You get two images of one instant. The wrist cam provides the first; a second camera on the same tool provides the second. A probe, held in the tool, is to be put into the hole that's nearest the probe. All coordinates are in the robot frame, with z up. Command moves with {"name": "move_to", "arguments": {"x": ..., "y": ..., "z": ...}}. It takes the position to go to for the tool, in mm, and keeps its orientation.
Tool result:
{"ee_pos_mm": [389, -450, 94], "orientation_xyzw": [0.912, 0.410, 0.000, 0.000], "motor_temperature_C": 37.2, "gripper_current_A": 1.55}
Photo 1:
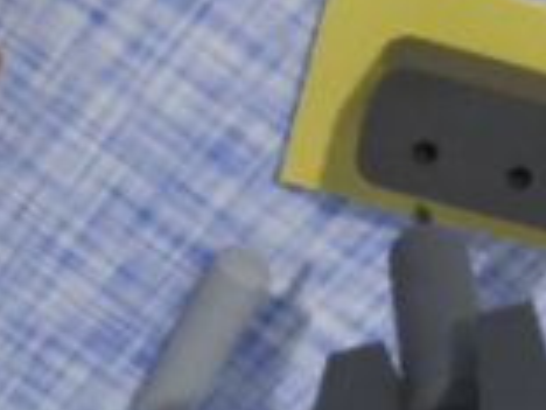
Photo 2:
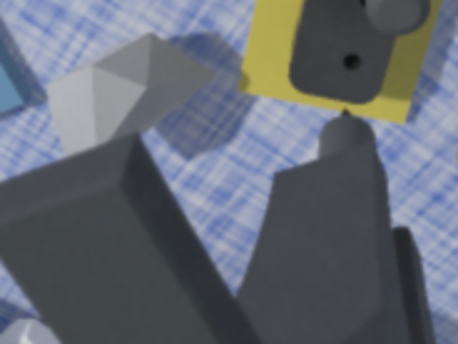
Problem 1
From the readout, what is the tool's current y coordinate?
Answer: -450

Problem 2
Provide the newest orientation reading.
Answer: [0.912, 0.410, 0.000, 0.000]
